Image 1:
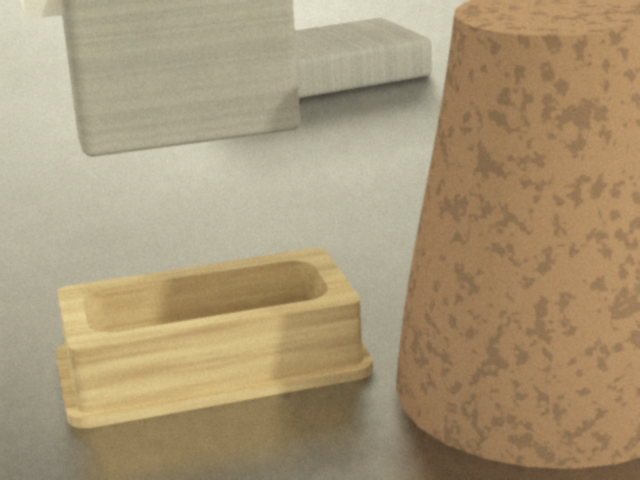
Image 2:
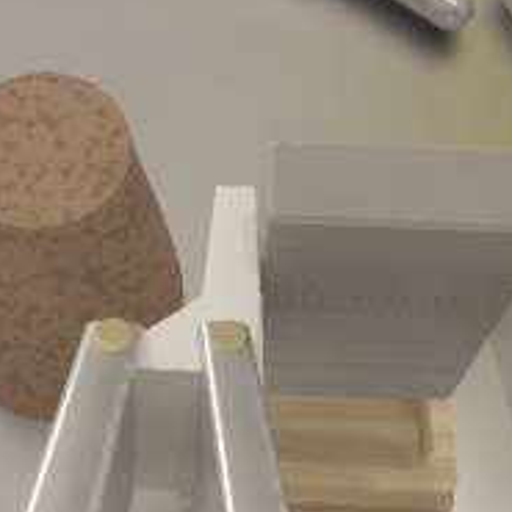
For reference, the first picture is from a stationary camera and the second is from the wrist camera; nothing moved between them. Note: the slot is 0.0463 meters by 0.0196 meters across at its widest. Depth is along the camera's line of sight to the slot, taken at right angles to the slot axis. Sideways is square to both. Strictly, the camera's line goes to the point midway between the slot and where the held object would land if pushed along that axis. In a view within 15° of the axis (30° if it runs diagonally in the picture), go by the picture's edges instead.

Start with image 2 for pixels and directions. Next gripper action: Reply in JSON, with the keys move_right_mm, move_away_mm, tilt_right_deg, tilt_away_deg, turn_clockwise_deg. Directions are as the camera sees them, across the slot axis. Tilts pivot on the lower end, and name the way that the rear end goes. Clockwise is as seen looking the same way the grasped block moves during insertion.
{"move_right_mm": -0.3, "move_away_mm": 0.3, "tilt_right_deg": 0, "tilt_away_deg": 0, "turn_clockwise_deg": 0}
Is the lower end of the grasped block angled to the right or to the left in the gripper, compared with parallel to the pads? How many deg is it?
0°
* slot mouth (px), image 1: (205, 294)
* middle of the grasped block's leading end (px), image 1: (189, 134)
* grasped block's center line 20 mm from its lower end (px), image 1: (179, 26)
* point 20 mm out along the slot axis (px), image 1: (196, 198)
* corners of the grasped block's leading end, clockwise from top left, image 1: (81, 138), (282, 112), (298, 129), (88, 157)
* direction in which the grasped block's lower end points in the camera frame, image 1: [0.05, 0.92, 0.39]
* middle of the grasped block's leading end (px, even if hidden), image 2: (344, 362)
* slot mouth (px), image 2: (322, 416)
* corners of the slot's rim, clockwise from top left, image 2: (213, 365), (427, 374), (436, 468), (211, 459)
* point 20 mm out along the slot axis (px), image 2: (334, 383)
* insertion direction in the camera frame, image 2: [-0.03, 0.60, 0.80]
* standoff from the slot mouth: 32.5 mm
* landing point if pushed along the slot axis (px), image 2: (322, 418)
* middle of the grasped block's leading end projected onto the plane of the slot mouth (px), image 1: (204, 293)
